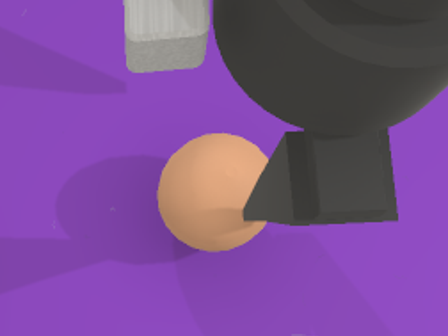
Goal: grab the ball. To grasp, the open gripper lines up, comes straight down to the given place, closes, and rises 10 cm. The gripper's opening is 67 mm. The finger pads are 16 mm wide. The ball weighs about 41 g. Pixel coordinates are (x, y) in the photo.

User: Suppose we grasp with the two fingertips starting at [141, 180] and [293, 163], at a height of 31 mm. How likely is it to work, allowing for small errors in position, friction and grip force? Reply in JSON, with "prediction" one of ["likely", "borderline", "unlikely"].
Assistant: {"prediction": "likely"}
